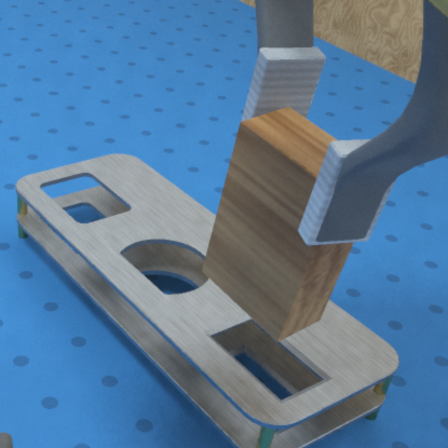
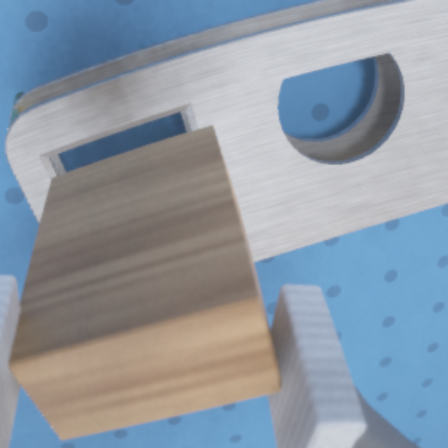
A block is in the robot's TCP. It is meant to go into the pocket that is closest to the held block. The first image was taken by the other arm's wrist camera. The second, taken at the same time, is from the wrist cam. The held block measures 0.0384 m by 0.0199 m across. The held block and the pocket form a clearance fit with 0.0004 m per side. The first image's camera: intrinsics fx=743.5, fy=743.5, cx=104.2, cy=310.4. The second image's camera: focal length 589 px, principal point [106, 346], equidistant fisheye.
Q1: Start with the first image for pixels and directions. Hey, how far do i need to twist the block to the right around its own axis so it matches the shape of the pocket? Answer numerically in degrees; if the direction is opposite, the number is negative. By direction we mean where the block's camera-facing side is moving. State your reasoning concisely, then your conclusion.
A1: Across its leading end, its midline runs from [223, 263] to [297, 331]
Matched to the pocket, that would run from [225, 263] to [295, 332]
So it's rolled about 3° to the right
=> -3
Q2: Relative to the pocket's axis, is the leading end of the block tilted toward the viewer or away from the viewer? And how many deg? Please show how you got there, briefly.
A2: If it were straight, the block would be seen about 54° from end-on
It's seen about 49° from end-on
Its back end leans 54 - 49 = 5° toward the viewer, so its leading end points away from the viewer
=> away, 5 degrees
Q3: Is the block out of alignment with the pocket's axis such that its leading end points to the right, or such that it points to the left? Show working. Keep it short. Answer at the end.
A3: Leading end at [259, 296]
50 mm back along its center line: [300, 175]
If it were straight, that would be at [288, 164]
The difference has a component of 14.1 px to the right
At about 3.43 px/mm, that's 14.1 / 3.43 = 4.1 mm
Its back end leans asin(4.1 / 50) = 5° that way, so its leading end points to the left
=> left
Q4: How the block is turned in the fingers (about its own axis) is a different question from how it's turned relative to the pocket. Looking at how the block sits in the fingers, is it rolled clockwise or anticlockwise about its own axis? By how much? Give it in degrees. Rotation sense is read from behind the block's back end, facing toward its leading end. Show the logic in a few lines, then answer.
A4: Across its leading end, its midline runs from [223, 263] to [297, 331]
Square in the fingers, that would run from [240, 259] to [279, 336]
So it's rolled about 22° anticlockwise
=> anticlockwise, 22 degrees
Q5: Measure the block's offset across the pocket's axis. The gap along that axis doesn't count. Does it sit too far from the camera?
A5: No.
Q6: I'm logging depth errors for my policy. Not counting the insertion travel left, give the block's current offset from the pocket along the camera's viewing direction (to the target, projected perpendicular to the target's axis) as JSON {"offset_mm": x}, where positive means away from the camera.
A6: {"offset_mm": -3.4}
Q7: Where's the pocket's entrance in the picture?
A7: [266, 354]
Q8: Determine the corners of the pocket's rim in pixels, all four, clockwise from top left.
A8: [210, 333], [252, 316], [324, 377], [281, 398]
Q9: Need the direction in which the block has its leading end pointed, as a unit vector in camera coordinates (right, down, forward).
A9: [-0.10, 0.70, 0.71]
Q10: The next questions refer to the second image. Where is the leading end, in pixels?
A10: [145, 186]
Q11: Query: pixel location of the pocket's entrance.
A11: [128, 166]
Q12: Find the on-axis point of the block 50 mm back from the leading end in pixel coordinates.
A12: [147, 333]
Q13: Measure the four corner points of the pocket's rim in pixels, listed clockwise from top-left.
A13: [48, 158], [186, 111], [205, 175], [75, 219]
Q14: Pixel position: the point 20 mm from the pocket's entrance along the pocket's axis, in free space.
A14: [137, 200]
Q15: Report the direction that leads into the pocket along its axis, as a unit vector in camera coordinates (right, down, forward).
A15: [-0.08, -0.67, 0.74]
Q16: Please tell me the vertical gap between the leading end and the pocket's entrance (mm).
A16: 27.7 mm
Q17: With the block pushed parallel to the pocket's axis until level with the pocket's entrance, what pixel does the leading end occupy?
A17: [131, 141]
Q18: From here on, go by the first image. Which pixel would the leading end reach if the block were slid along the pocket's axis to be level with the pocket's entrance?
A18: [245, 355]
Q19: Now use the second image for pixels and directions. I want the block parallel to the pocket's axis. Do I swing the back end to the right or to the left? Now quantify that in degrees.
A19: right, 7 degrees
